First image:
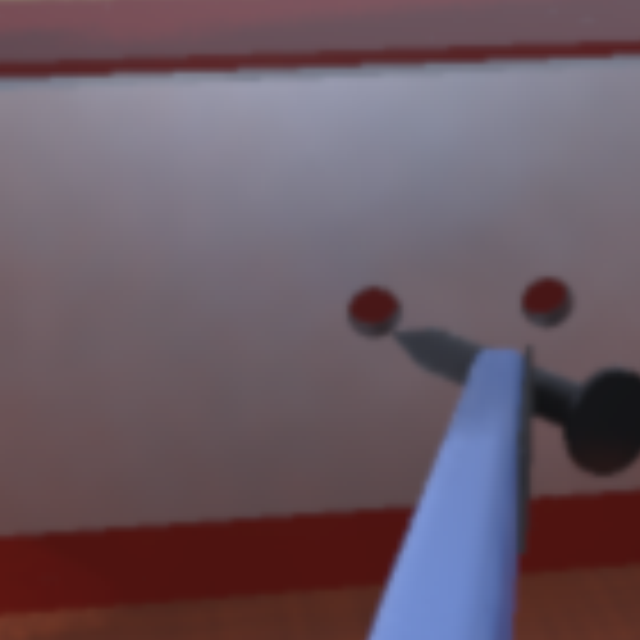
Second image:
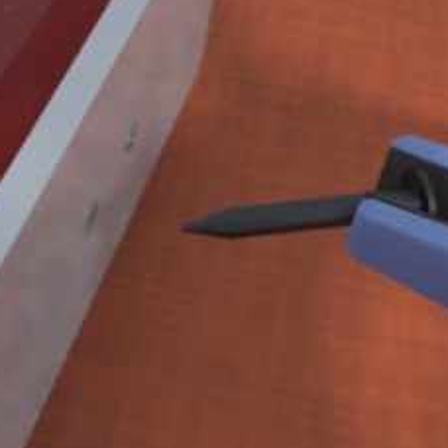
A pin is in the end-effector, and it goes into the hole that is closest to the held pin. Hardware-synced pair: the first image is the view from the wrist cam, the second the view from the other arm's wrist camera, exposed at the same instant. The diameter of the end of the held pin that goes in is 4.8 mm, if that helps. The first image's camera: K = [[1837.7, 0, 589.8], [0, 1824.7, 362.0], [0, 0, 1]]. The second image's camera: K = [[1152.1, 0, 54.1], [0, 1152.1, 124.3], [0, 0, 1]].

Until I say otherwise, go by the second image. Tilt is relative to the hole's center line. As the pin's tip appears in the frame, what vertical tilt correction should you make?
Tip tilted up

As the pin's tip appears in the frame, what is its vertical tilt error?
Tip tilted down

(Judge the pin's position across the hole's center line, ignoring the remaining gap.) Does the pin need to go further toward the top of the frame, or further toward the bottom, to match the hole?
Further toward the bottom

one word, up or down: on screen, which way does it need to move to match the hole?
down

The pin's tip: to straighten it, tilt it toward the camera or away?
Away, by 19°.
